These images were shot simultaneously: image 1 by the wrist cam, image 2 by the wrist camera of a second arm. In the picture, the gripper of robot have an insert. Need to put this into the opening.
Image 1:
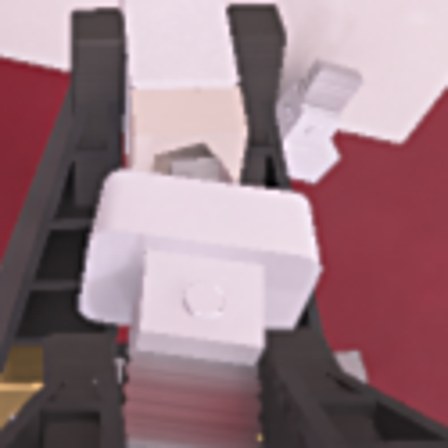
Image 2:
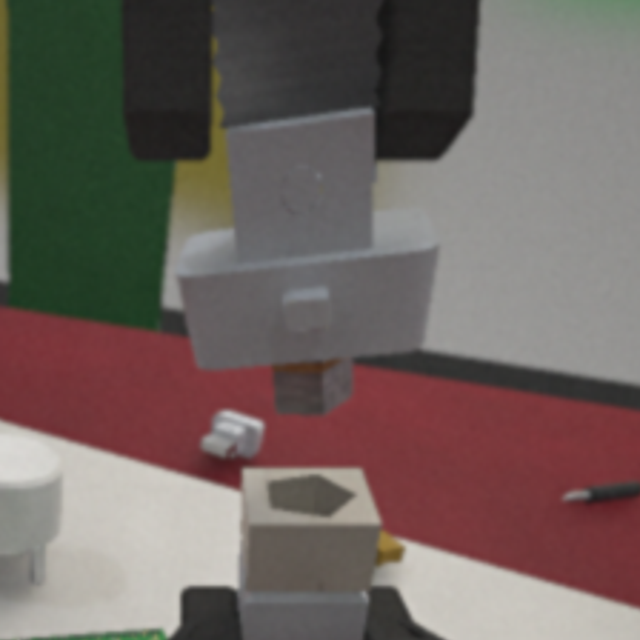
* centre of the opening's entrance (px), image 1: (186, 172)
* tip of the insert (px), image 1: (199, 180)
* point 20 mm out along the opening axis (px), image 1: (201, 289)
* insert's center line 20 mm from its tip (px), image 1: (193, 311)
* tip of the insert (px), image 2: (309, 401)
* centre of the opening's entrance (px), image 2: (308, 494)
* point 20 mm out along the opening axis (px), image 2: (326, 313)
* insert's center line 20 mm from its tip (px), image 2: (302, 208)
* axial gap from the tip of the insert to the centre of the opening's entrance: 8 mm
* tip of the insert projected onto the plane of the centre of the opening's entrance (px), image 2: (303, 467)
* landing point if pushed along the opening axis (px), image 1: (193, 133)
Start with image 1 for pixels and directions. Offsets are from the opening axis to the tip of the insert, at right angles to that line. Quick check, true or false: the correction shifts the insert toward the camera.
False
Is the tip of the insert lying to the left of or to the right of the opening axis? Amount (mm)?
2 mm right
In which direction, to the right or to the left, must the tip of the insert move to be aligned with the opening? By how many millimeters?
2 mm left
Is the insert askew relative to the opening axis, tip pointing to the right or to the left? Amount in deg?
7.6° right
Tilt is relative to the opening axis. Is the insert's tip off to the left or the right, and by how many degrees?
The right, 7.6°
